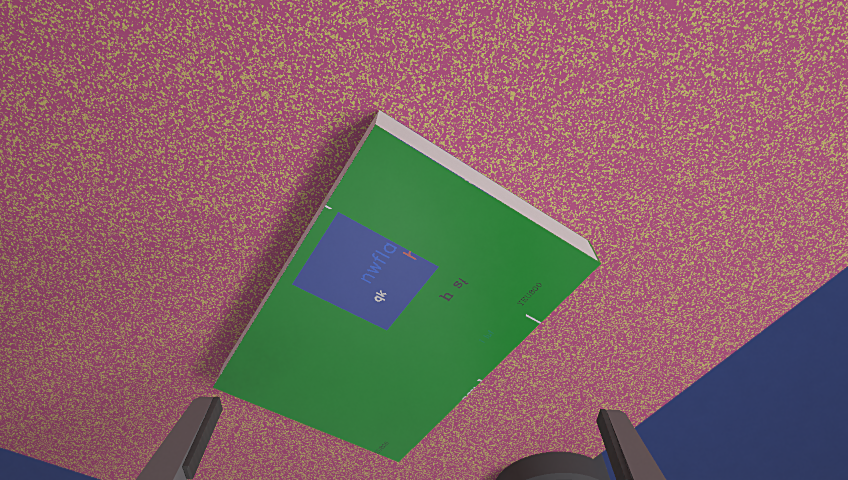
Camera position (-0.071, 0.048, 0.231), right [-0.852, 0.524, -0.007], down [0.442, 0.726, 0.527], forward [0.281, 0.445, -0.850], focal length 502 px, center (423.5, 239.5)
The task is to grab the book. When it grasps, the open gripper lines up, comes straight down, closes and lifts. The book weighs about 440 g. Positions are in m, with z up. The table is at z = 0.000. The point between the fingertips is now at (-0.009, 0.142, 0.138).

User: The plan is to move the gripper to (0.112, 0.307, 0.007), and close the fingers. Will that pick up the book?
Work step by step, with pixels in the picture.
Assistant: Open fingertips: (323, 449) and (470, 453)
Their height above the table: 0.007 m
Way in: clear.
Between the pads: nothing. They close 0.006 m to the side of it.
Answer: No.

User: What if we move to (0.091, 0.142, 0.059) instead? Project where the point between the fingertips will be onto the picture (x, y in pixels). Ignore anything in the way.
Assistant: (236, 344)

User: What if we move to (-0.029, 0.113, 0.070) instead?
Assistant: (420, 185)
